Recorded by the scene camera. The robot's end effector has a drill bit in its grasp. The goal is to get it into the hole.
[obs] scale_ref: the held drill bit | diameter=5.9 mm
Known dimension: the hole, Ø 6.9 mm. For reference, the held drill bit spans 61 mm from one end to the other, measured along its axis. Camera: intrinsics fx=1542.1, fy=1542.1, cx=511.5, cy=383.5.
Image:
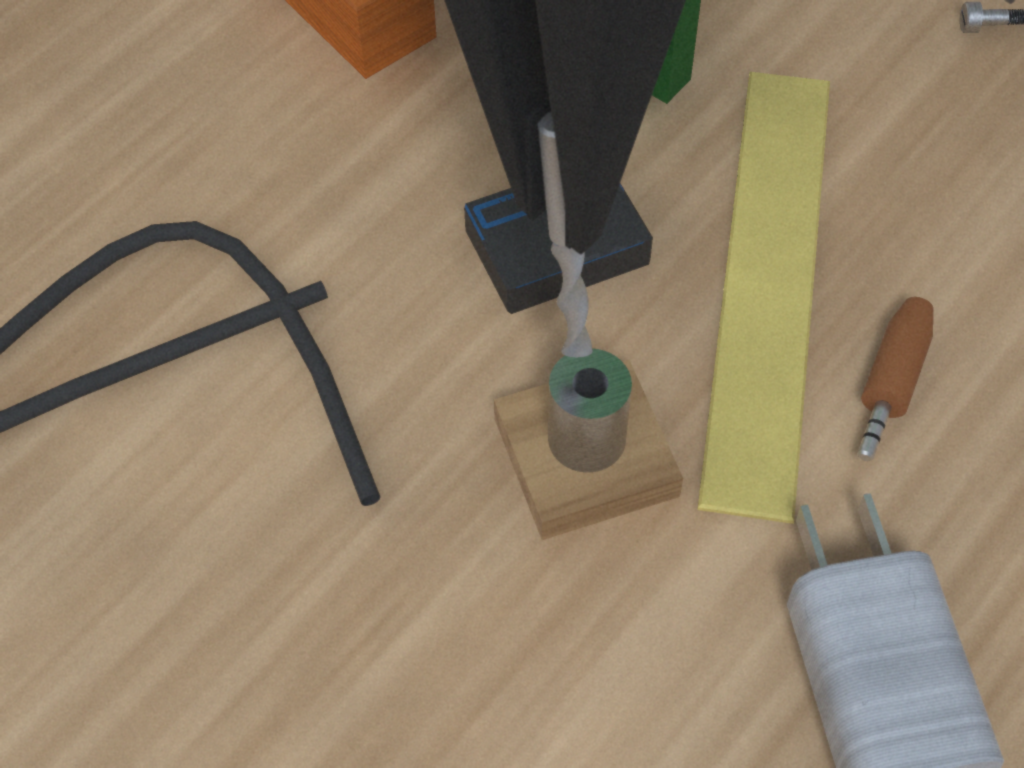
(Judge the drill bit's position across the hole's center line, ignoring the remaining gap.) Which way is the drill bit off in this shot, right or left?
It's off to the left.
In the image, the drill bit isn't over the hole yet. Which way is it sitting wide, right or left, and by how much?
Left, 2.9 mm
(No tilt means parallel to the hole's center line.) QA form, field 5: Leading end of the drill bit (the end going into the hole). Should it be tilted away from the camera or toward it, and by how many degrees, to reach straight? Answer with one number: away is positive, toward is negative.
4°
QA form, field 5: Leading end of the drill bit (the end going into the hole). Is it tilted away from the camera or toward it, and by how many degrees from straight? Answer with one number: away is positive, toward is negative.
-4°
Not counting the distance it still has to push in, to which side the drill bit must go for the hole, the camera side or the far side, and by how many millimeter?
To the camera side, 2.5 mm.
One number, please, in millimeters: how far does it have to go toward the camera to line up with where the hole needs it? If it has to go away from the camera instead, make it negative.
+2.5 mm
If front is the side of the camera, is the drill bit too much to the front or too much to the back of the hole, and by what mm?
Too much to the back, 2.5 mm.
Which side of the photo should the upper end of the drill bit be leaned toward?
The right.
